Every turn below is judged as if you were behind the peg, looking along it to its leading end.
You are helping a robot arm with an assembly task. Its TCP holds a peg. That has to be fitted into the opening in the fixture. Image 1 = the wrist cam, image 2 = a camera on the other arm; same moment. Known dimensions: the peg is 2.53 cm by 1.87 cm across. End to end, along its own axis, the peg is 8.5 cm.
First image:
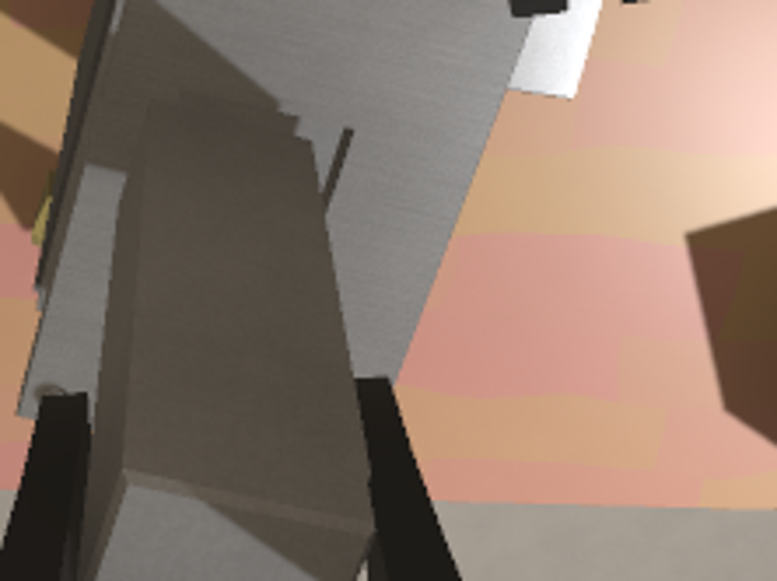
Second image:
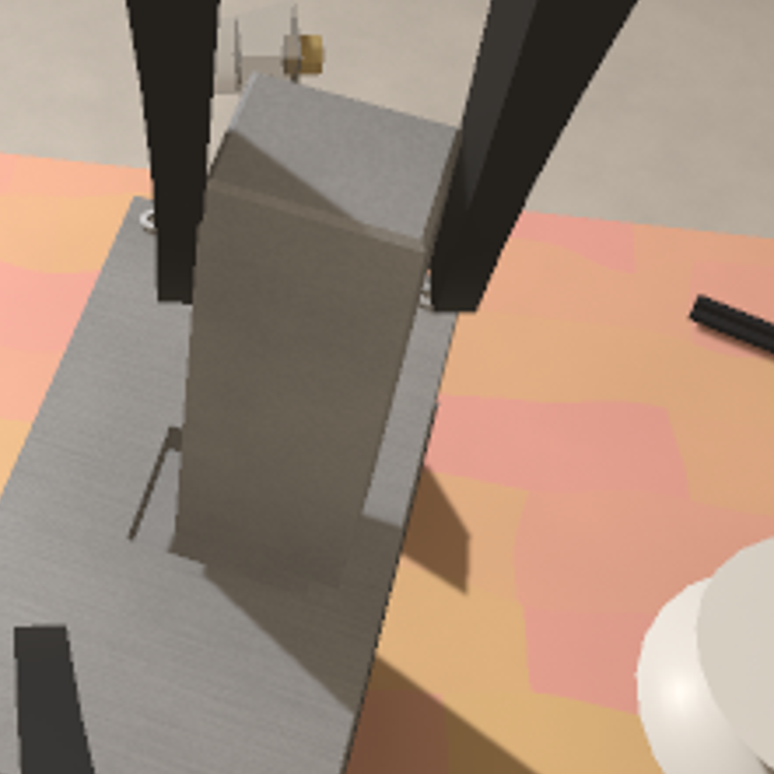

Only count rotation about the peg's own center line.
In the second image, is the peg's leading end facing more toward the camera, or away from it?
Away
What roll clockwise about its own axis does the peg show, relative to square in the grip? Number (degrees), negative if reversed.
18.4
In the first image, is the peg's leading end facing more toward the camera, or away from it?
Away
